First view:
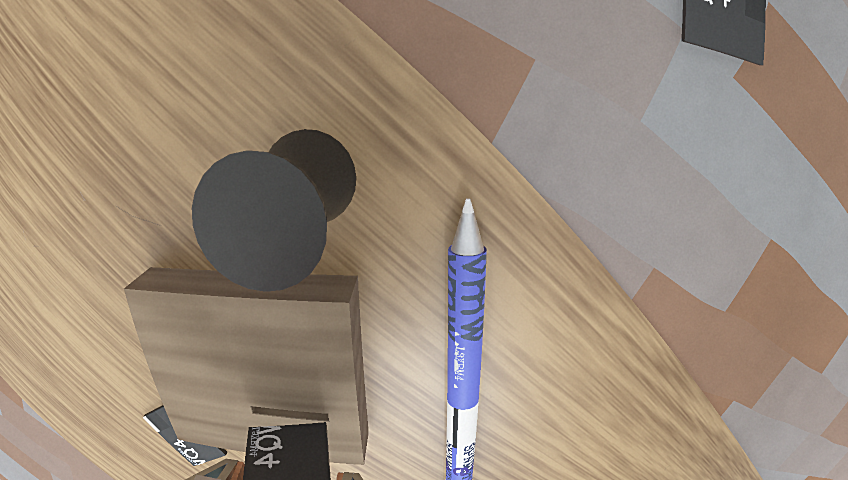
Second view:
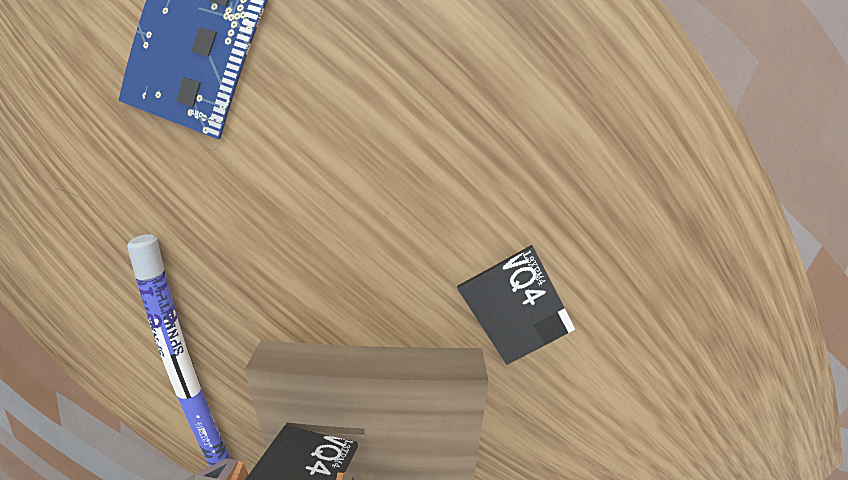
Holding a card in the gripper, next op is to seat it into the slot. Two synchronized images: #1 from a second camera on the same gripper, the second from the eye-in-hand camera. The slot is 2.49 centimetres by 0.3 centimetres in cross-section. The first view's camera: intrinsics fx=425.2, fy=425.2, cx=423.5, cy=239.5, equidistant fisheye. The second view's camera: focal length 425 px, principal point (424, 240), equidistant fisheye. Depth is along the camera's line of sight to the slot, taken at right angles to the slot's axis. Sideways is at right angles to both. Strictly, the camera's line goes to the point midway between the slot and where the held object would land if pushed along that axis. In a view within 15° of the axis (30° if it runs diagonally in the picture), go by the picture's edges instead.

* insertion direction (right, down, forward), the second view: [0.00, -0.36, 0.93]
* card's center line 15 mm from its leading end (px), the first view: (286, 465)
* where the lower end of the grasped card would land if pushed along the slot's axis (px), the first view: (290, 417)
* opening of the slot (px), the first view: (289, 414)
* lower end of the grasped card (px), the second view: (320, 435)
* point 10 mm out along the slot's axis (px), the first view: (280, 437)
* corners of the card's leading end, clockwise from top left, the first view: (248, 426), (326, 421), (327, 426), (250, 431)
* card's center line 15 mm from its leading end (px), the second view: (299, 469)

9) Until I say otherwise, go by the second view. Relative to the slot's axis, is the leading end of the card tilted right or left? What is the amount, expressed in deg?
right, 13°
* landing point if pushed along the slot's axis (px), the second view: (323, 426)
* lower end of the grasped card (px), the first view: (287, 426)
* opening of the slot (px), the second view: (324, 429)

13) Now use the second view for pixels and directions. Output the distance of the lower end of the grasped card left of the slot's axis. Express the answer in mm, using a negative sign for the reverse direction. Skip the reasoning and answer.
1

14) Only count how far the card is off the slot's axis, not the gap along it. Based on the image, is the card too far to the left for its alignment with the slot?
Yes

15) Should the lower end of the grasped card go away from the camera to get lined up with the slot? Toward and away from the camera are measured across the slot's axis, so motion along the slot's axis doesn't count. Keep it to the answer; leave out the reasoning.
yes

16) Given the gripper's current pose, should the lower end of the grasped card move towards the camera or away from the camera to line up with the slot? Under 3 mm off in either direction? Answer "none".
none
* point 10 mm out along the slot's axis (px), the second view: (318, 453)
